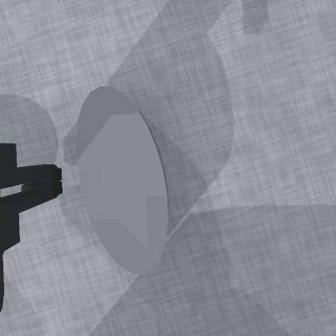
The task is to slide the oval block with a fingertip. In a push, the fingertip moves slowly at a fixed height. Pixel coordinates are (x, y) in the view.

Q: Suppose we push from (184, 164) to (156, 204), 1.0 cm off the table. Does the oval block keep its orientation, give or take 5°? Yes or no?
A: No
